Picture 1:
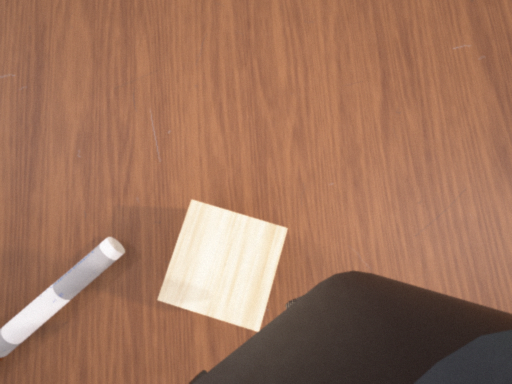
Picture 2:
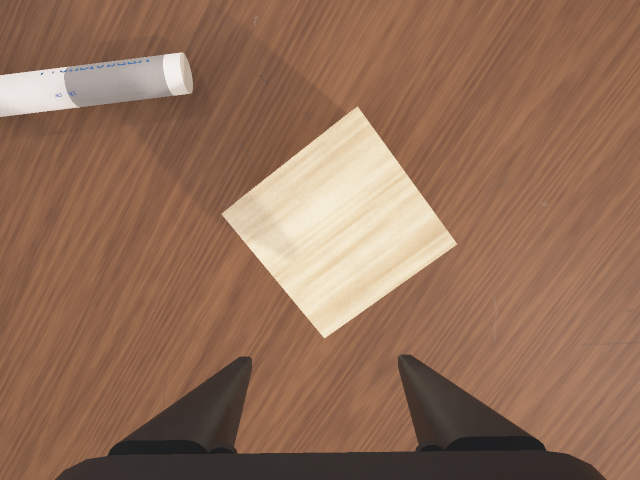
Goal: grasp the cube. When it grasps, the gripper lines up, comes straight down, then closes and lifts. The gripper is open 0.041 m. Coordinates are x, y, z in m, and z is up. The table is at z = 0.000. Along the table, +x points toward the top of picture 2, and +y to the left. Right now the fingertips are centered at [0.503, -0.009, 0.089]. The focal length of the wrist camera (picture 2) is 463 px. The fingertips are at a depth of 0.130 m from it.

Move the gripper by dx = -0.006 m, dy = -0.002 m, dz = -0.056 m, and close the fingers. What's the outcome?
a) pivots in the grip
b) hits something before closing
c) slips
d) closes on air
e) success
c
